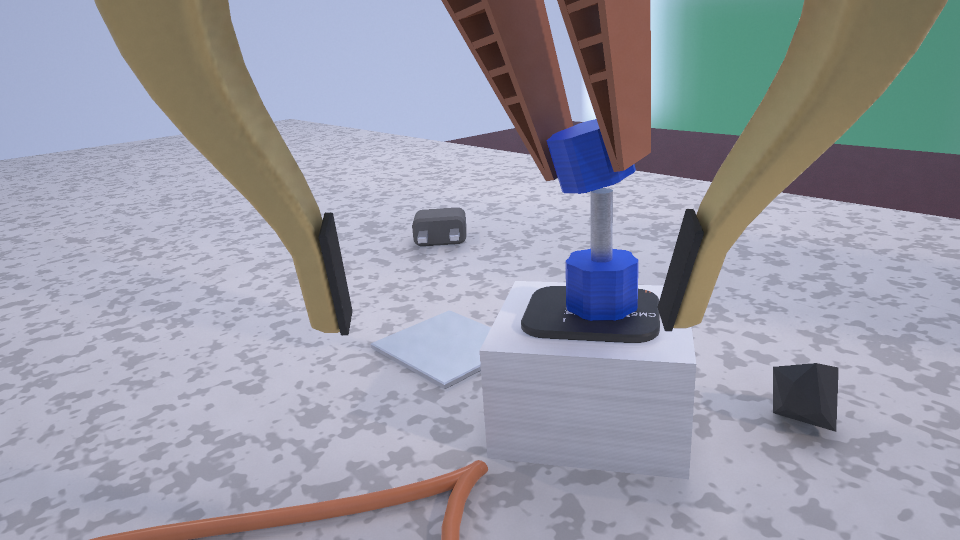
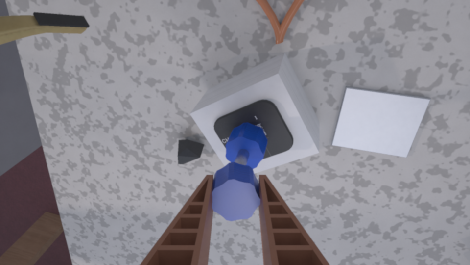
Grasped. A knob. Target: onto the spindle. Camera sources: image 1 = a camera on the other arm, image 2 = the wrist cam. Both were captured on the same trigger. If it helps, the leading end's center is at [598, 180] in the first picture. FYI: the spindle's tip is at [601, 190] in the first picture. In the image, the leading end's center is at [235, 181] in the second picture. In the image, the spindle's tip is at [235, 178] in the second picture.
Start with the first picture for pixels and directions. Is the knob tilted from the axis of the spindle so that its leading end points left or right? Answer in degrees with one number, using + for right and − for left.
15
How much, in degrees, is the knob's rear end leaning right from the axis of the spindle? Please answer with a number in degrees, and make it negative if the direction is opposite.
-15
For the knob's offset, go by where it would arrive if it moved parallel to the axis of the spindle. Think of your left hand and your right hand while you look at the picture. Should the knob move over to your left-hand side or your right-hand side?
It should move over to the right-hand side.
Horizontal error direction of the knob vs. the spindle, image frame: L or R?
L
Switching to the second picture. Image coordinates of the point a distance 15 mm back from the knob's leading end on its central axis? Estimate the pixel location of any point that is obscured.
[235, 197]
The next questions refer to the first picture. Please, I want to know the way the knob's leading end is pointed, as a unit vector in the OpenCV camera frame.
[0.32, 0.90, 0.30]
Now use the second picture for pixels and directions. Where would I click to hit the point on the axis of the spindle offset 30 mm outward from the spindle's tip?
[221, 216]
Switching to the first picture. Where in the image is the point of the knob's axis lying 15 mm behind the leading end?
[586, 137]
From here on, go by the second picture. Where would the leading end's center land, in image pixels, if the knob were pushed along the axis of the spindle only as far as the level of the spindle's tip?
[237, 178]
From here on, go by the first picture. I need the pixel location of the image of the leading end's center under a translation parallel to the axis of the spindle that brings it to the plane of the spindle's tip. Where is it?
[598, 190]
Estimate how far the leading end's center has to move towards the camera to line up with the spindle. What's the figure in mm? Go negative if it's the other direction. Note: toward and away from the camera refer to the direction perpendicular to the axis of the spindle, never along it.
0.5
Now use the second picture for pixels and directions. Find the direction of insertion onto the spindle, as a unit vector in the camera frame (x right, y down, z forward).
[0.22, -0.50, 0.84]
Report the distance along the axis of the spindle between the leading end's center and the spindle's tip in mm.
3.4 mm
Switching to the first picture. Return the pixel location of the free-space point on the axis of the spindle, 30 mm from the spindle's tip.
[601, 99]
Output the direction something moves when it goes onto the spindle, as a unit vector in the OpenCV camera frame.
[0.07, 0.93, 0.35]
